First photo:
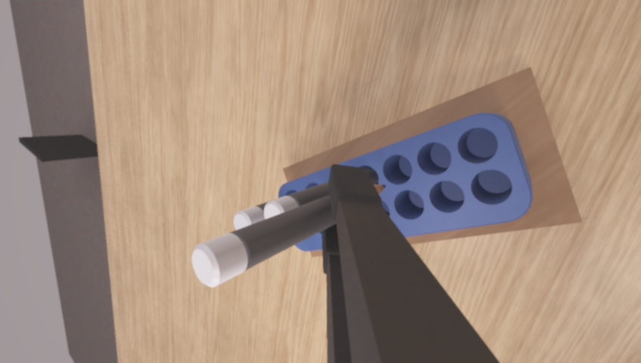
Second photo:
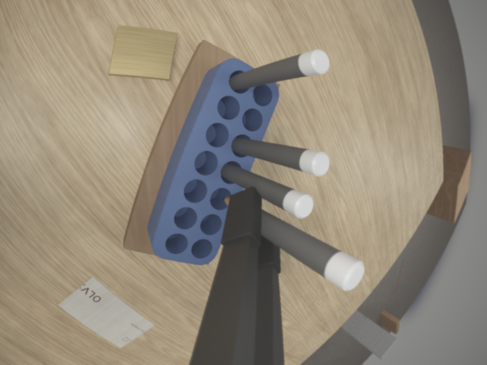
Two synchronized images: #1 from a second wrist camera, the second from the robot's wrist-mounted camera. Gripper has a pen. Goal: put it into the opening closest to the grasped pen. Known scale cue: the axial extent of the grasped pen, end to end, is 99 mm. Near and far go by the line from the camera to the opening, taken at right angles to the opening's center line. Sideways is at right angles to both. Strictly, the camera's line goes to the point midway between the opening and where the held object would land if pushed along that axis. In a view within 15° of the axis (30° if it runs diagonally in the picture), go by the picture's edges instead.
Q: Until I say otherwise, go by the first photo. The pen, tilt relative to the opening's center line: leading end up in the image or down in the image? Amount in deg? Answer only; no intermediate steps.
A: 1° down
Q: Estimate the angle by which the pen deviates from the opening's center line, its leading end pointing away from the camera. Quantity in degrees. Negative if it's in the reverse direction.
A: -2
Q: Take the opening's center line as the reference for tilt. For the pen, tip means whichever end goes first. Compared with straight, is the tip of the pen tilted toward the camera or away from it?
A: The tip is tilted 2° toward the camera.
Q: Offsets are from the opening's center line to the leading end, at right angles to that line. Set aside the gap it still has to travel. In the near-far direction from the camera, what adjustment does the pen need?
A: Move it nearer the camera.
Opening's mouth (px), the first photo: (397, 169)
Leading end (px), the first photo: (384, 185)
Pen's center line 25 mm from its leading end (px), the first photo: (359, 197)
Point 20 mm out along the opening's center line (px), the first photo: (381, 176)
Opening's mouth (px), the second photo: (221, 199)
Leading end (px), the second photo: (223, 197)
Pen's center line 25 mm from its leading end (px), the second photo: (242, 209)
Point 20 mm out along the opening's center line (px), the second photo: (233, 208)
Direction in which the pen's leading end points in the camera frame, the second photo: [-0.48, -0.20, 0.85]
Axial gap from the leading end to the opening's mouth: 13 mm
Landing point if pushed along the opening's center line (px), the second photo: (216, 192)
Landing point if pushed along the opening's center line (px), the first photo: (394, 181)
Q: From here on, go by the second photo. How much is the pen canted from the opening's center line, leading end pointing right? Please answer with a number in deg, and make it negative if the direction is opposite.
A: -1
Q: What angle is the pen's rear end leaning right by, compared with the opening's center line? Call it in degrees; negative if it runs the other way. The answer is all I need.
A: +1
